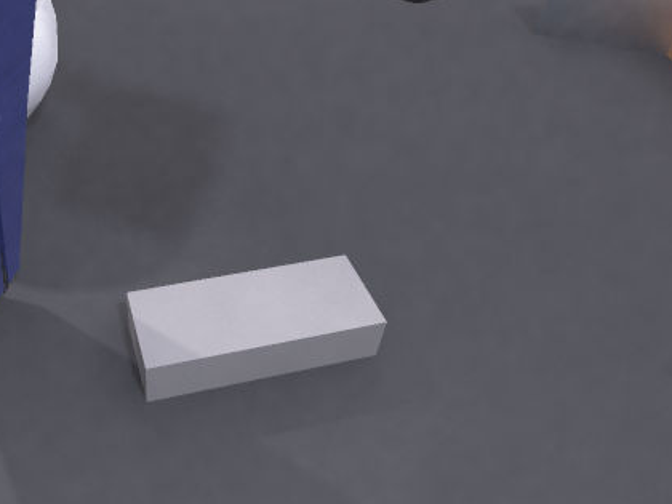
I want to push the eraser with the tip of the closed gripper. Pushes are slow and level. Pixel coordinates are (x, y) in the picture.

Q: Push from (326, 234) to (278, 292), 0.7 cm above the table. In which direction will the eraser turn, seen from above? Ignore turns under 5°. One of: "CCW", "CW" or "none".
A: CW
